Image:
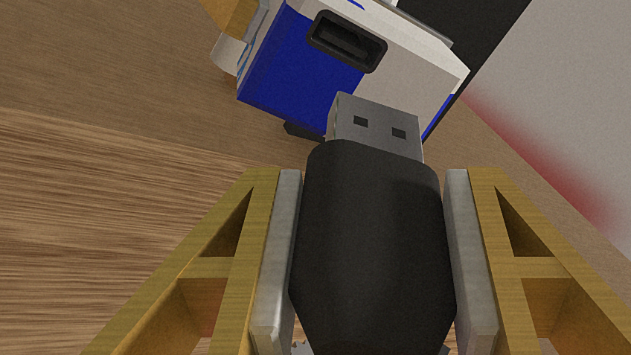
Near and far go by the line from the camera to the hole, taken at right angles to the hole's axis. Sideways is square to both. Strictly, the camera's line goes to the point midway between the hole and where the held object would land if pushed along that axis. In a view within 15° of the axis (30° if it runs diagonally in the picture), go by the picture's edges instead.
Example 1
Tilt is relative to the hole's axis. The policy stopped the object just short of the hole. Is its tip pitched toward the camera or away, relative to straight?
Its tip is pitched toward the camera.

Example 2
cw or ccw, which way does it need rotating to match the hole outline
cw

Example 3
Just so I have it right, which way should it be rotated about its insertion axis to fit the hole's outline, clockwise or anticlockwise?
Clockwise

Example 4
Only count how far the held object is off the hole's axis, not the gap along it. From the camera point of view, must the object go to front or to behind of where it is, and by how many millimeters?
To front, 1 mm

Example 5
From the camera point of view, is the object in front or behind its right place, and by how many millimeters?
Behind, 1 mm

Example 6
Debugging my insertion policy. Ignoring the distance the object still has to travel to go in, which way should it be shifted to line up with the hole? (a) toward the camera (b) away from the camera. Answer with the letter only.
a

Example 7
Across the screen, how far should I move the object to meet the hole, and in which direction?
1 mm to the right

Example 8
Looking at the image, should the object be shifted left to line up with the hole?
No

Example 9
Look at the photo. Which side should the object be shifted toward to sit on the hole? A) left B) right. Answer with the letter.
B

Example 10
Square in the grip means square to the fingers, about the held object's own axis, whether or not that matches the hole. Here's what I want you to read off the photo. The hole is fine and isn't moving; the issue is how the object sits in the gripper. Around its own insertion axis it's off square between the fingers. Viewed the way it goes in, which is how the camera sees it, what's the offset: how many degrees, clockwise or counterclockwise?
21 degrees clockwise

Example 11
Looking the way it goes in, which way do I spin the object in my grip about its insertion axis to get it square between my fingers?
Counterclockwise

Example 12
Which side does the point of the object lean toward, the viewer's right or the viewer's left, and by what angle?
The viewer's right, 14°
